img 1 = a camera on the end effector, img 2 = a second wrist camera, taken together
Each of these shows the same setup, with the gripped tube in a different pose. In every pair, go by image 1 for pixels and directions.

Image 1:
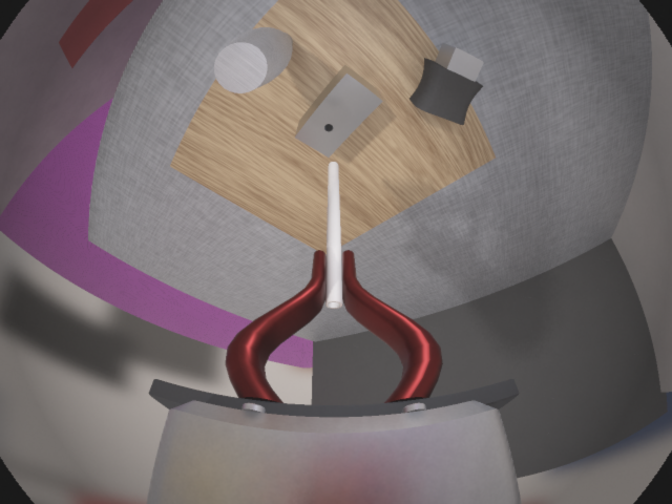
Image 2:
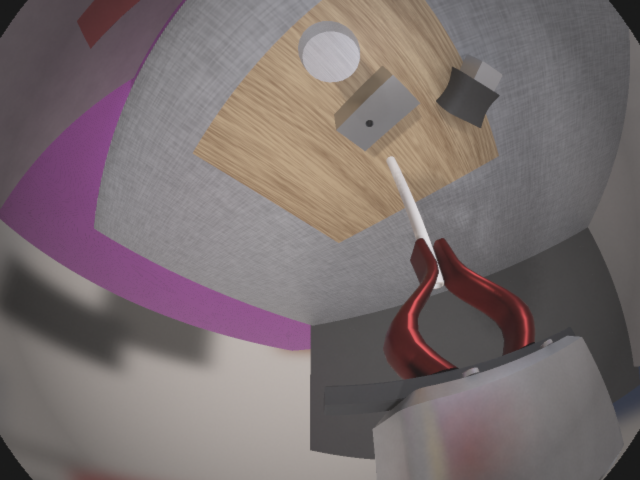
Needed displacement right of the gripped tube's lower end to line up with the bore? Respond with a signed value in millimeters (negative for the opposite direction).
-4.2
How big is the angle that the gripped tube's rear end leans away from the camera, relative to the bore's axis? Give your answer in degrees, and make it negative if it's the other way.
-4
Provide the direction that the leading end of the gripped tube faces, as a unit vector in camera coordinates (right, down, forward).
[0.00, -0.77, 0.64]

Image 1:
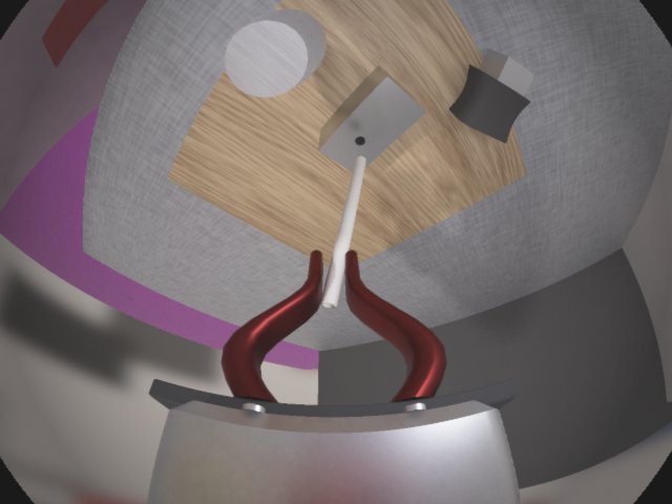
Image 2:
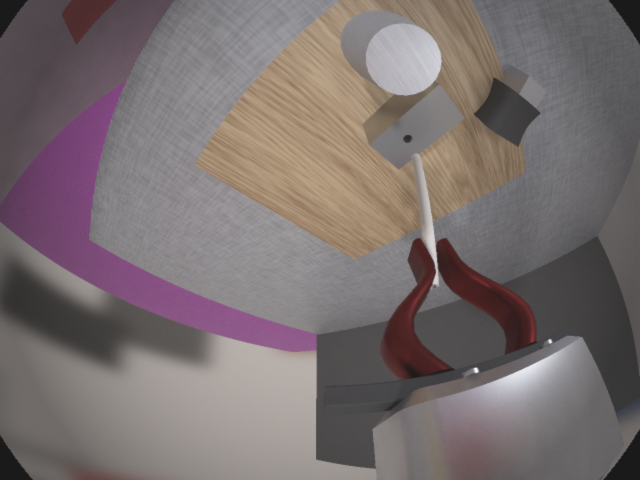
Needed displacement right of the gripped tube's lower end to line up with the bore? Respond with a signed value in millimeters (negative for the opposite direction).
+1.7
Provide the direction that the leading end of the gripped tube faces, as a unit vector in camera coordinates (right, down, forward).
[0.20, -0.79, 0.57]
